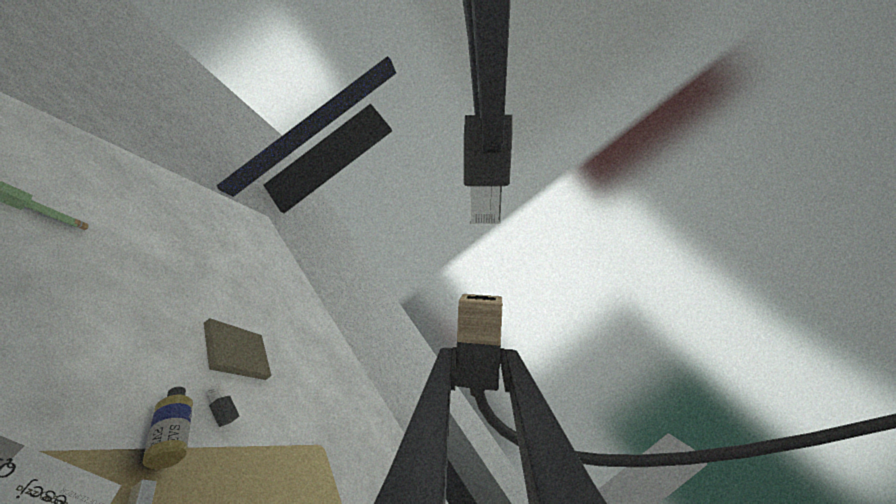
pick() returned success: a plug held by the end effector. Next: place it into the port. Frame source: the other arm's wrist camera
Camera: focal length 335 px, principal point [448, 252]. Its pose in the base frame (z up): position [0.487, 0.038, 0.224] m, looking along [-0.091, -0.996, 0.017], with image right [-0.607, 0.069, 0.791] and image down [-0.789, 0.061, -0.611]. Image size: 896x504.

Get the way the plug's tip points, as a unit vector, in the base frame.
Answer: [-0.78, -0.30, -0.56]
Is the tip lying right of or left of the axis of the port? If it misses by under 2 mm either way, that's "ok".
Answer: ok
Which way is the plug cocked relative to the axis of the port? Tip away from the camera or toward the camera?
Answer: away
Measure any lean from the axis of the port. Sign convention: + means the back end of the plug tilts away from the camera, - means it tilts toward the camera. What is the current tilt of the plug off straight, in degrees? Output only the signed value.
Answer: -18
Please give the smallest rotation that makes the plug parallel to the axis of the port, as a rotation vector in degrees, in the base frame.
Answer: [11, -4, -13]
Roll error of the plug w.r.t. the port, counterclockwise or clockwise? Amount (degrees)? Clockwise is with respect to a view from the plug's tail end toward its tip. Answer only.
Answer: counterclockwise, 6°
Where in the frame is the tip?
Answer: [484, 221]
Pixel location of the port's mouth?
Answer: [481, 298]
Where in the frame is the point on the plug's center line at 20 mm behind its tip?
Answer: [486, 170]
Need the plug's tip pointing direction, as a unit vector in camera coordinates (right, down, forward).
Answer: [0.01, 0.93, 0.36]
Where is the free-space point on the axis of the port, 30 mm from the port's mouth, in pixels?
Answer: [484, 223]
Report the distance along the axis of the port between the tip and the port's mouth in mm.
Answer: 31 mm
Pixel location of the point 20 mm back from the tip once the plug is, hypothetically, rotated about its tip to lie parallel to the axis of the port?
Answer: [486, 170]
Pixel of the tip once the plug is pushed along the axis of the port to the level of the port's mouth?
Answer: [481, 298]
